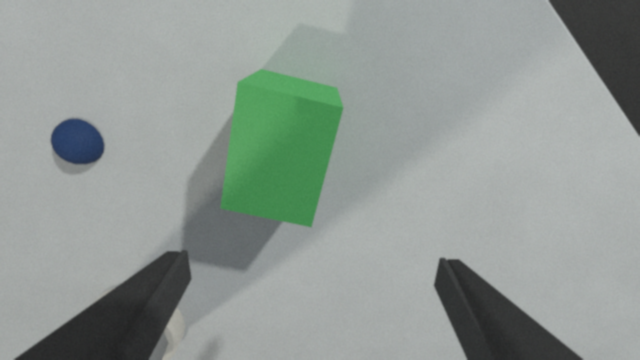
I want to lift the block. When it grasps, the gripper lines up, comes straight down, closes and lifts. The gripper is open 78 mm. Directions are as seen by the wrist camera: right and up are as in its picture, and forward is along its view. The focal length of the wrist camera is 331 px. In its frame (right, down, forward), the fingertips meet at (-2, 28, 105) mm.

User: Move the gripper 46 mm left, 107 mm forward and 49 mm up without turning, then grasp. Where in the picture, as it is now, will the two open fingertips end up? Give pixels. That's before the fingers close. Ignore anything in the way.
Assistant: (183, 144) and (305, 148)

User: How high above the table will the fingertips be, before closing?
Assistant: 42 mm

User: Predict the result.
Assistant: A finger hits the block on the way in.

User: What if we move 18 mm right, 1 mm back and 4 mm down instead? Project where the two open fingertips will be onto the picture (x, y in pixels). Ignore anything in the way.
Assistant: (245, 278) and (491, 285)

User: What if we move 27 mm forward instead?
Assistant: (216, 247) and (412, 252)

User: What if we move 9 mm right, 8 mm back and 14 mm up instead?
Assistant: (210, 222) and (474, 230)

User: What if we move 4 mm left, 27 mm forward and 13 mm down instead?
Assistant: (207, 280) and (403, 286)

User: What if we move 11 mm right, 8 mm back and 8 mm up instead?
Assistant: (218, 242) and (485, 250)

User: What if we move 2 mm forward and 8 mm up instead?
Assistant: (192, 238) and (433, 245)
